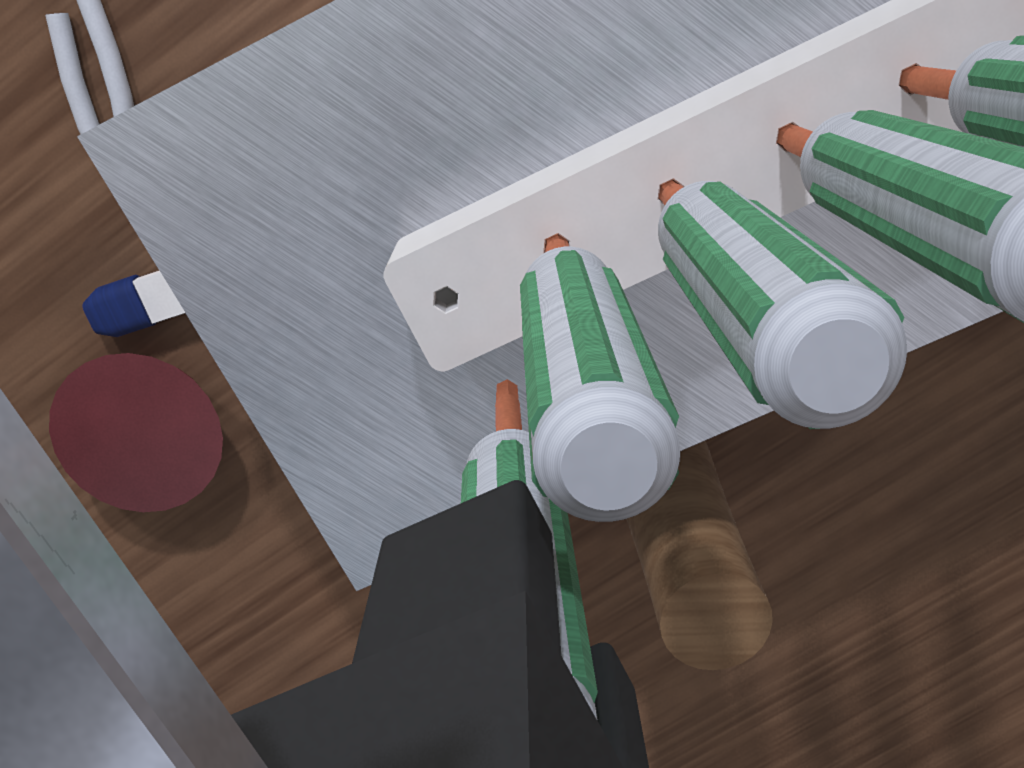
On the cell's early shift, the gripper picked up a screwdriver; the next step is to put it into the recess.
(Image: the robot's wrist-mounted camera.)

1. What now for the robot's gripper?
Shift the screwdriver 14.9 mm left and 18.8 mm to the near side. Then push it straight in.

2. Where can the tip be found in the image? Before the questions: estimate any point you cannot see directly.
(506, 389)

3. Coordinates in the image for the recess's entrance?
(446, 299)

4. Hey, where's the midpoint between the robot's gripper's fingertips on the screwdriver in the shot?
(511, 615)

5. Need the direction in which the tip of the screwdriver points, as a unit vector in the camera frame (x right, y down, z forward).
[-0.02, -0.33, 0.94]

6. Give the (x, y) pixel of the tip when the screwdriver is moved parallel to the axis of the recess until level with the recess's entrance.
(506, 385)
